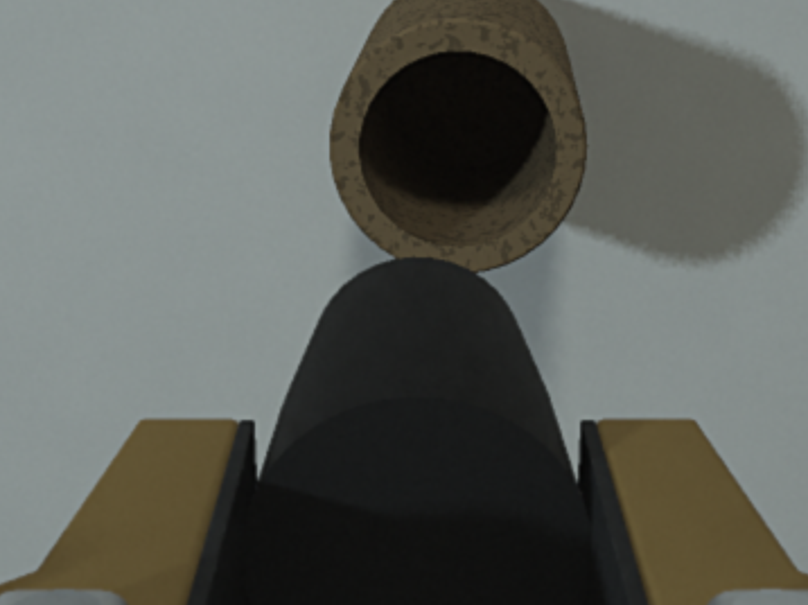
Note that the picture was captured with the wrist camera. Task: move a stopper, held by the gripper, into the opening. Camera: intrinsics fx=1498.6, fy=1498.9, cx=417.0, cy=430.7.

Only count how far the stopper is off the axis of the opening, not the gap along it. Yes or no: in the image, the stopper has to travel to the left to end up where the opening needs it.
No
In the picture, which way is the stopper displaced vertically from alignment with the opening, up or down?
Down
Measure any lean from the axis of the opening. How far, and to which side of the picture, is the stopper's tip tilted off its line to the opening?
3° to the left
